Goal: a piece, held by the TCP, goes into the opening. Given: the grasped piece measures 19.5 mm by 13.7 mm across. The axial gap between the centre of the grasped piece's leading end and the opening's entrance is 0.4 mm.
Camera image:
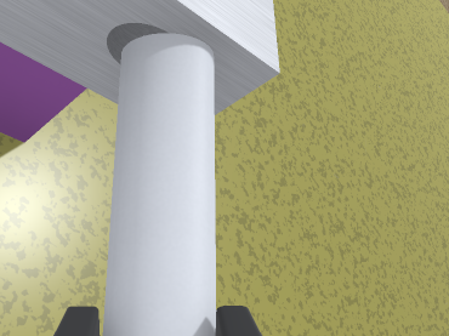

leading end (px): (167, 56)
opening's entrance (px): (149, 53)
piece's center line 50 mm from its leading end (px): (161, 280)
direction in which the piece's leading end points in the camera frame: [0.03, -0.92, 0.39]
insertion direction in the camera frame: [0.01, -0.91, 0.42]
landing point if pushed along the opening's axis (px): (167, 55)
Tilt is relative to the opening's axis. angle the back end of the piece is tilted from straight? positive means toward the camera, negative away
-2°
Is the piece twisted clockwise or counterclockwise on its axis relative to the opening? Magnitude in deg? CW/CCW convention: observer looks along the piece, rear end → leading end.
counterclockwise, 41 degrees
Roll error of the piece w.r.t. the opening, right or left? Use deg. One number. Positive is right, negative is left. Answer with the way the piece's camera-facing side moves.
-41
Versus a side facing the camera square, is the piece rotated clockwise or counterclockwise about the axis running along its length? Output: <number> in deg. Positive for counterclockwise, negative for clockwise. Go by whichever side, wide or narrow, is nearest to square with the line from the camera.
0
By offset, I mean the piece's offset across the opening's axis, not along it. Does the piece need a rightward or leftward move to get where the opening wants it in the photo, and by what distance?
Leftward, 3.8 mm
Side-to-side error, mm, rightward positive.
3.8 mm
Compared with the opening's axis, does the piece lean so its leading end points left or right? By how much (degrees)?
right, 1 degree
